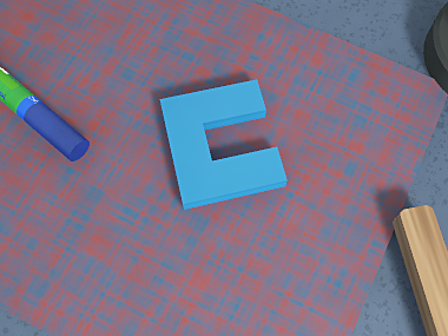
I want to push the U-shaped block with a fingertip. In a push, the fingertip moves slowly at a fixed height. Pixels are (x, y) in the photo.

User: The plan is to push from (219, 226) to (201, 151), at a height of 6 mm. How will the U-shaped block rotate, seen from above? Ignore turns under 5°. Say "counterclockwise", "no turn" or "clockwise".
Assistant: clockwise
